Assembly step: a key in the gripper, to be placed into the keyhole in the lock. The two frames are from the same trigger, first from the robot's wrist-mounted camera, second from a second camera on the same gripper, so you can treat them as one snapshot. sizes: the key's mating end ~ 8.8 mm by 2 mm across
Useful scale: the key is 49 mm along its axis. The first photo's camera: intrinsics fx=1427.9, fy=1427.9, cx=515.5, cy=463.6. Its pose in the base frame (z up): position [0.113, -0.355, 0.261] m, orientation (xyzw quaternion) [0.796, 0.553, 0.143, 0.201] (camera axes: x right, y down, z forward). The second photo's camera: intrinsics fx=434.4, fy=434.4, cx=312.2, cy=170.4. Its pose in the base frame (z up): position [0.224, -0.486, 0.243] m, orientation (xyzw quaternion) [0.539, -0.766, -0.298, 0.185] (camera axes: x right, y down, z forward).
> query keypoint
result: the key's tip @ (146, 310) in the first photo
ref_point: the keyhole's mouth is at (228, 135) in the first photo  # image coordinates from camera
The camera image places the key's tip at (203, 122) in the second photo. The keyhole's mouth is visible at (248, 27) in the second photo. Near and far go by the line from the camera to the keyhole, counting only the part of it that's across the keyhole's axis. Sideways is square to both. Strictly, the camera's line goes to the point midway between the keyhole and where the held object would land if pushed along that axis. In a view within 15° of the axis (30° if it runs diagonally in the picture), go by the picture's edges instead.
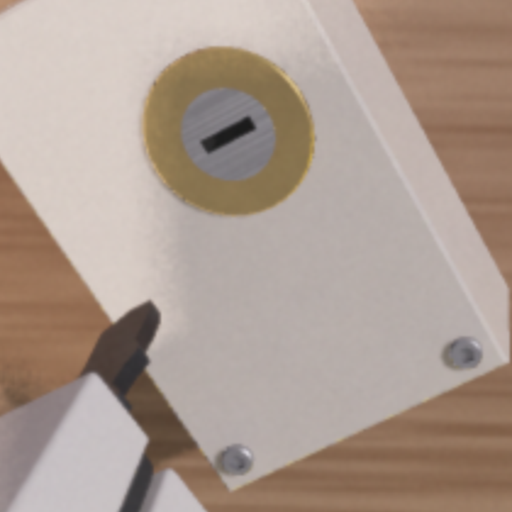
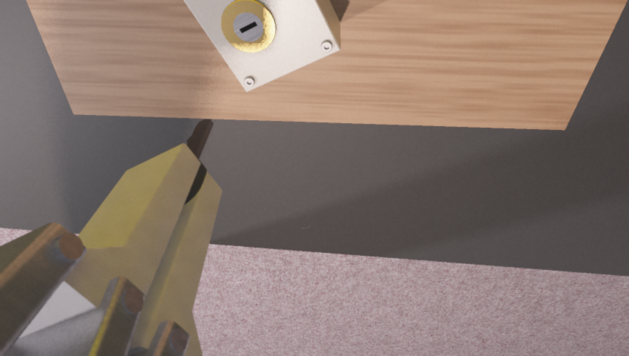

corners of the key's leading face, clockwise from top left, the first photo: (130, 308), (150, 298), (161, 313), (141, 323)
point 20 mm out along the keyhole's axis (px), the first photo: (205, 172)
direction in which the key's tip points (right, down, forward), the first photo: [0.02, -0.57, 0.82]
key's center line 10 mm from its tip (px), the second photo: (197, 136)
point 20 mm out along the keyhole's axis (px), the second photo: (241, 45)
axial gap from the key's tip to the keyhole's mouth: 78.6 mm
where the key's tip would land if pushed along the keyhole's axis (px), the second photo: (239, 31)
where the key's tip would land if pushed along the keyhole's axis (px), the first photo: (256, 120)

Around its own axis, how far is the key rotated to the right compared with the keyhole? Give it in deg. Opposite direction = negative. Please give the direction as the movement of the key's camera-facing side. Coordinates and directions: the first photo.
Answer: -1

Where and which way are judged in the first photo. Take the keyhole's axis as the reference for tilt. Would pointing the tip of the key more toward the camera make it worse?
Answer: Yes

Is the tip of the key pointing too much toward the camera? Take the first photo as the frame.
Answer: Yes

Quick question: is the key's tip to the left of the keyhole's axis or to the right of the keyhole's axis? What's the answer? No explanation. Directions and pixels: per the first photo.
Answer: right

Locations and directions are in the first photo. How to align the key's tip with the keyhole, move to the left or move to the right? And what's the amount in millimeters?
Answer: 2.5 mm left

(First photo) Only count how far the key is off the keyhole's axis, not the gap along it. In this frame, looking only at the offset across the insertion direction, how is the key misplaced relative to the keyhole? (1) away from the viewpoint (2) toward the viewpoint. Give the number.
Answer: 2

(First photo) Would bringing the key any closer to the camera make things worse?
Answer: Yes
